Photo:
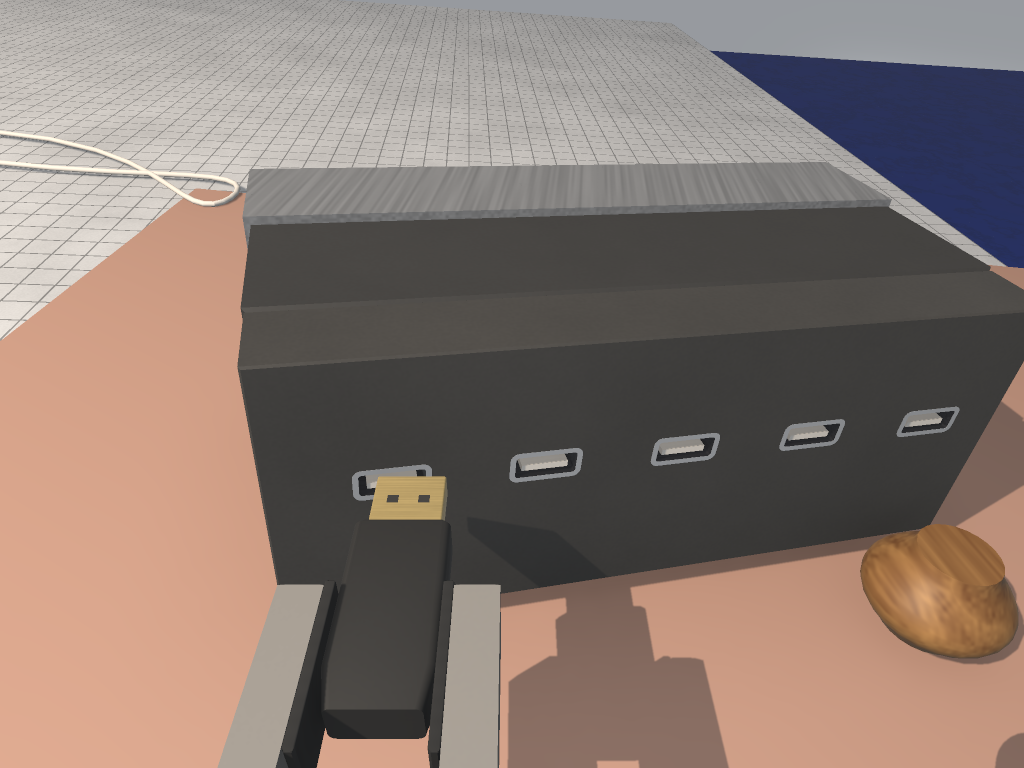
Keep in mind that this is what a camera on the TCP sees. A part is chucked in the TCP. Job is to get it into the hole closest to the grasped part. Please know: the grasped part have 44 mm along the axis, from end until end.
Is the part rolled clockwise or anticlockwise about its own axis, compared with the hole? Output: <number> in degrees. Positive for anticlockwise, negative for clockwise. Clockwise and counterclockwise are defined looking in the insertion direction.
4.0
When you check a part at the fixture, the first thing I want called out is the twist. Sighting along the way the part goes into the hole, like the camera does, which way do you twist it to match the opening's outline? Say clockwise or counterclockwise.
clockwise
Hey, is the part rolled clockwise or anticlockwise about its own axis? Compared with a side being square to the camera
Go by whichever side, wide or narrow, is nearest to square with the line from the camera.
anticlockwise
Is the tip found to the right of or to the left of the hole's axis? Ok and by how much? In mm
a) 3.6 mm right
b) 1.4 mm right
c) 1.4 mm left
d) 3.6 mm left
a
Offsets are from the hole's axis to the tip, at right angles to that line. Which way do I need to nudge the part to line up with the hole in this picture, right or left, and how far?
Left, 3.6 mm
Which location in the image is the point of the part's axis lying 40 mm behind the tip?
x=379, y=696
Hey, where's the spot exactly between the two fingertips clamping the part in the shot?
x=393, y=605
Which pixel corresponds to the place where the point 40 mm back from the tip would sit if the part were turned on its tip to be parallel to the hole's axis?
x=451, y=689
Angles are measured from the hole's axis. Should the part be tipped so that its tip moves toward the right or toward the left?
Its tip should move toward the left.
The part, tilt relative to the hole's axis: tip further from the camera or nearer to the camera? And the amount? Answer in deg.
further, 0.9 degrees
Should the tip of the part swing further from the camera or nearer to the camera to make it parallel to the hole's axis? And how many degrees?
nearer, 0.9 degrees
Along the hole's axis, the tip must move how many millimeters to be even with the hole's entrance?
7.8 mm
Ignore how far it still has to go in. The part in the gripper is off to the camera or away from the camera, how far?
To the camera, 5.8 mm.
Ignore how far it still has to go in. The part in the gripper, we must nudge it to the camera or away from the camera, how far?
Away from the camera, 5.8 mm.
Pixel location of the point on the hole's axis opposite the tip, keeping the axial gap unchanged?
x=397, y=511
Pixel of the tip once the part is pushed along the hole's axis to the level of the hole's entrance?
x=407, y=456
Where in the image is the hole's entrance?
x=392, y=482
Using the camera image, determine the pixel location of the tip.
x=413, y=485
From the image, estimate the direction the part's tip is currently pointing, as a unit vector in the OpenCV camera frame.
[0.00, -0.58, 0.81]
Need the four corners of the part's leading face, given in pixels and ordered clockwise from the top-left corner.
x=377, y=475, x=446, y=475, x=447, y=494, x=380, y=494
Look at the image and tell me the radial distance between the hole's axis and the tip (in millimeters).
6.8 mm
